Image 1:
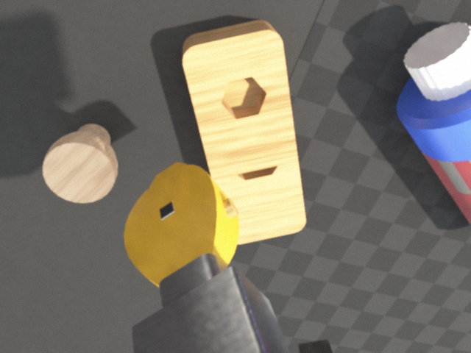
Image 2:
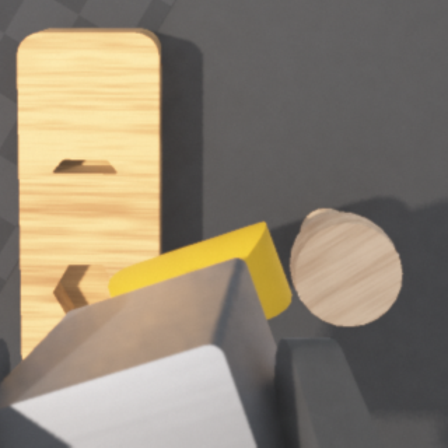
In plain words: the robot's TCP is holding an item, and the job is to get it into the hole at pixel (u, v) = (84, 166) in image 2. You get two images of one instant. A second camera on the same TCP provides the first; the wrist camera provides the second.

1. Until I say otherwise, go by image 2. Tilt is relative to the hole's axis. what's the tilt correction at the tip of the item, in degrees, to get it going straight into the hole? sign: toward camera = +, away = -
+6°
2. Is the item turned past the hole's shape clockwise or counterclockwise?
counterclockwise
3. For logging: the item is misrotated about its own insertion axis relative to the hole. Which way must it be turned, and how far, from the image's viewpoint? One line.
clockwise 21 degrees
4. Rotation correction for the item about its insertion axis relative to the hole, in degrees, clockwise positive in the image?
+21
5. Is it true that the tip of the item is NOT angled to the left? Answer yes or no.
yes
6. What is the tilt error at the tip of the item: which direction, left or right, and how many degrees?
Right, 9°
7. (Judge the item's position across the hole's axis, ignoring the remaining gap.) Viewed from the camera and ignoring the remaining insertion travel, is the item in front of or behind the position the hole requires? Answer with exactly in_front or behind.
behind
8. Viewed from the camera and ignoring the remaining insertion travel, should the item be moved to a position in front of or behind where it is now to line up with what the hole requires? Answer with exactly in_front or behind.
in_front
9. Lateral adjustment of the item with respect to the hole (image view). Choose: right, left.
Left
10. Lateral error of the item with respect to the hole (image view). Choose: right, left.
Right
